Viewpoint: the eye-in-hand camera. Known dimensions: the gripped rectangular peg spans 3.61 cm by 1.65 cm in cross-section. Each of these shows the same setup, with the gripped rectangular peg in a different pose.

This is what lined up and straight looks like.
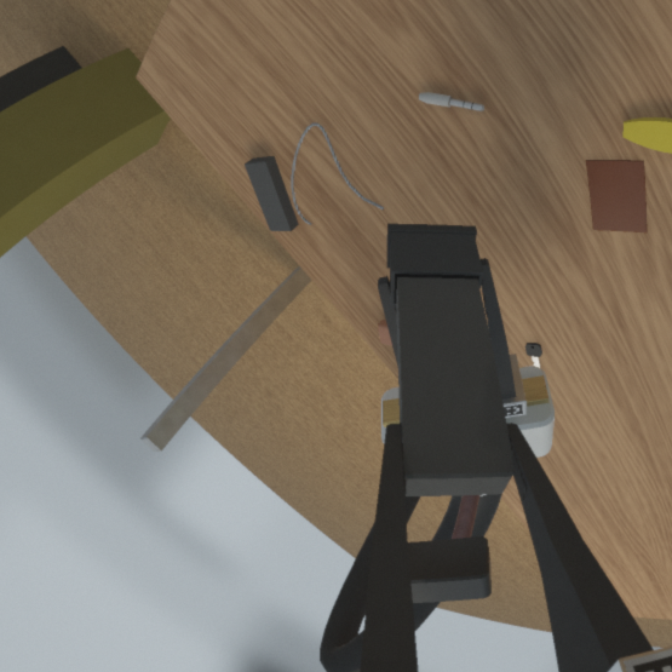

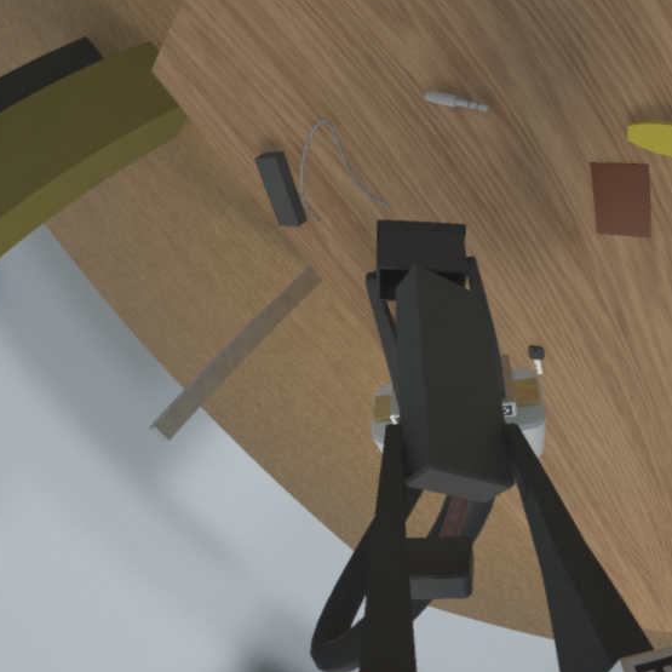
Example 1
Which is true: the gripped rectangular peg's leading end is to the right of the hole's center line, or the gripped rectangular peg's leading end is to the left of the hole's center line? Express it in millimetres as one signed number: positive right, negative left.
8.0
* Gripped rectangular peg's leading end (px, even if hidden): (438, 290)
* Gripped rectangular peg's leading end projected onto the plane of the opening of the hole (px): (438, 287)

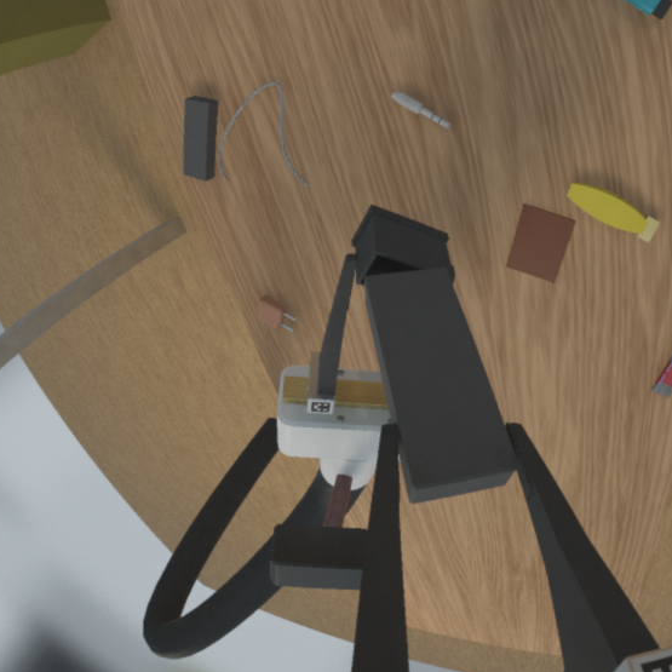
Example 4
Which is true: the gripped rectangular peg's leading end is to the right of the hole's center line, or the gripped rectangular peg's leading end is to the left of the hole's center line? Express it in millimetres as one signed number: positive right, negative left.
-0.8
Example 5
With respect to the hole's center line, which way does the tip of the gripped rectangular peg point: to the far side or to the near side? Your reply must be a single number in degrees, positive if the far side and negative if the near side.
-4
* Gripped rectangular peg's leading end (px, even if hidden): (404, 283)
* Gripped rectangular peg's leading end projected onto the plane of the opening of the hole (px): (402, 271)

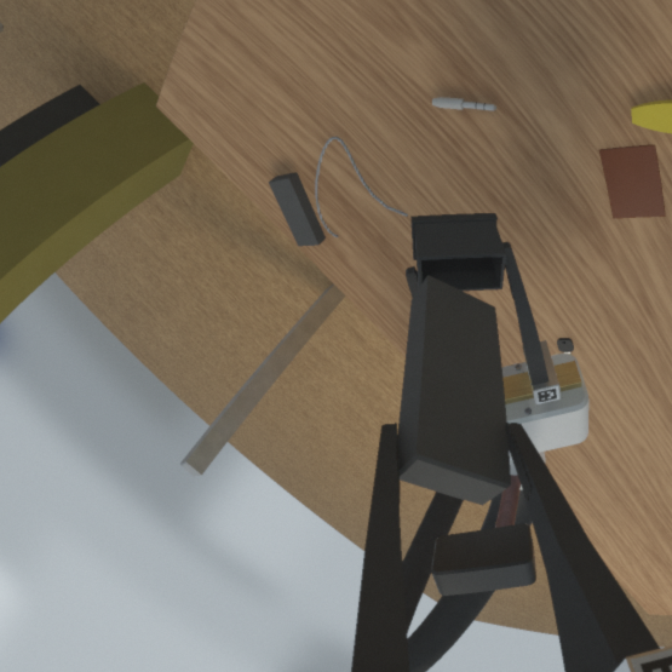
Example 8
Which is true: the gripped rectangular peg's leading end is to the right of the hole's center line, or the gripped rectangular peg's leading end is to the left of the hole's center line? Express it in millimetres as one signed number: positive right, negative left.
-6.3
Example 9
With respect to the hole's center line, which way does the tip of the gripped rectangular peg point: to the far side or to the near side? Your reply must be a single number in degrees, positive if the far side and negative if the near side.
4
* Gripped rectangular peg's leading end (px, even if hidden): (453, 302)
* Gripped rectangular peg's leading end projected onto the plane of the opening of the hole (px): (451, 288)

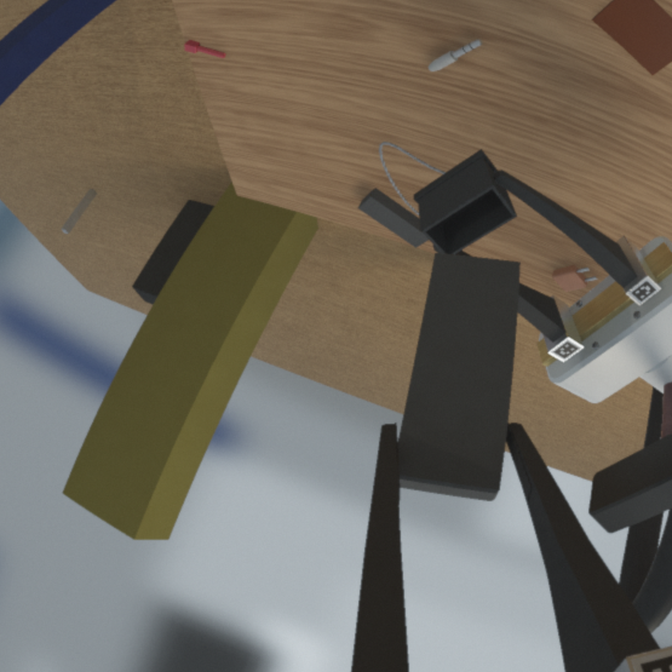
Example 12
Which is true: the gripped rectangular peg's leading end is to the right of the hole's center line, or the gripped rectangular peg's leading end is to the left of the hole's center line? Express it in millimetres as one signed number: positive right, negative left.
-1.1
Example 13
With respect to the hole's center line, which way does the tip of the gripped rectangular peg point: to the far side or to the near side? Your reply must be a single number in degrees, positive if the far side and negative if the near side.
-10
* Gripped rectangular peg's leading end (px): (477, 267)
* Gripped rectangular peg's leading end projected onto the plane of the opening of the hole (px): (468, 231)

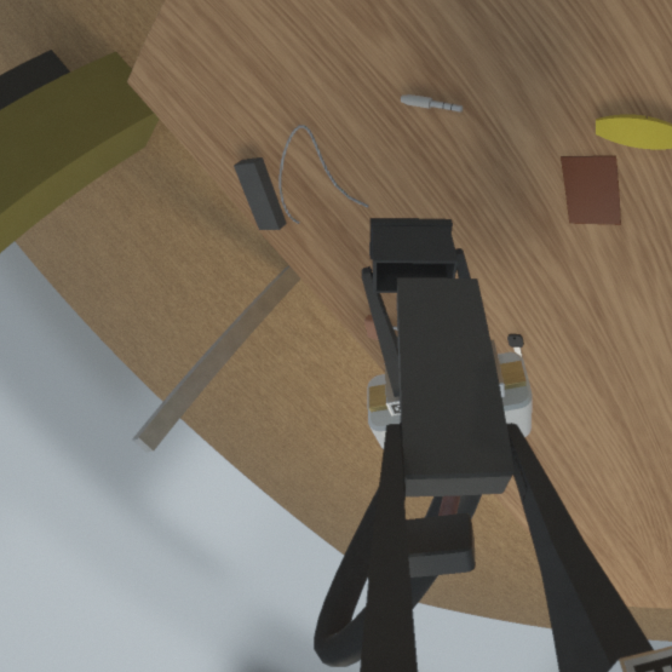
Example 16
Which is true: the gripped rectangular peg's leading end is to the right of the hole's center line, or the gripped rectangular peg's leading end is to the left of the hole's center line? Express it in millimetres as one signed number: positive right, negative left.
9.3
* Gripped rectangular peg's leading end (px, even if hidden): (436, 290)
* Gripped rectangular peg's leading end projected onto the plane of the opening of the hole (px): (431, 264)

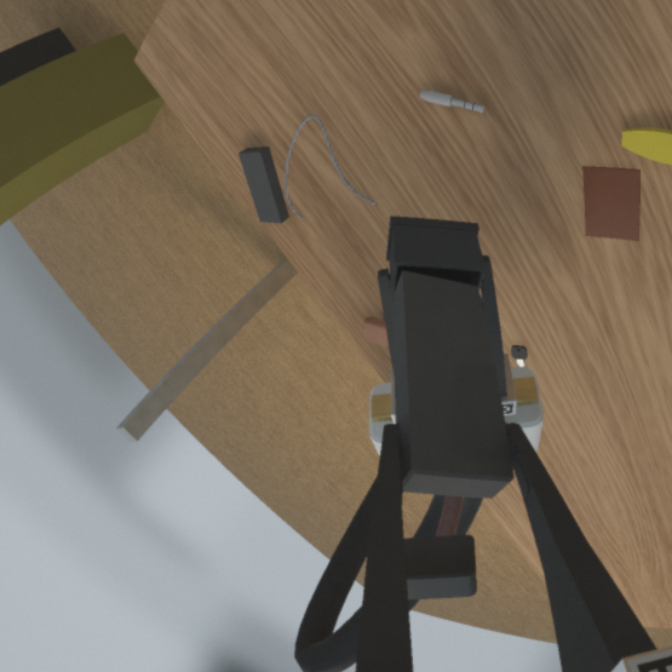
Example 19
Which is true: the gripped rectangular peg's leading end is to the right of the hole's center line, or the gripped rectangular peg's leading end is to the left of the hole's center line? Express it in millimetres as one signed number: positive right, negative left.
-1.3
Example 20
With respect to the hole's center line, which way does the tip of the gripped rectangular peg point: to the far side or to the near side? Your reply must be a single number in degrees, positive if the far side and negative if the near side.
0
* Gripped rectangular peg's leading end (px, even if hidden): (435, 290)
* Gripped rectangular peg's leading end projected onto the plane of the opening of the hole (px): (434, 287)

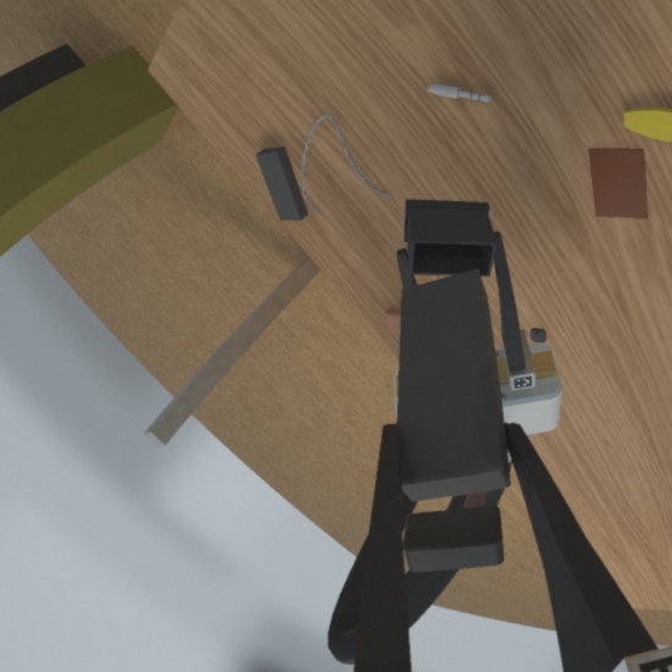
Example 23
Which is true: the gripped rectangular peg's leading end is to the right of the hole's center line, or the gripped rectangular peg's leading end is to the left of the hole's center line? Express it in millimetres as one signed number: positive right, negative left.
-6.1
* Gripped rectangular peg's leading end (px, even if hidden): (444, 290)
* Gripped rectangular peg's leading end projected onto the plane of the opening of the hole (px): (440, 262)
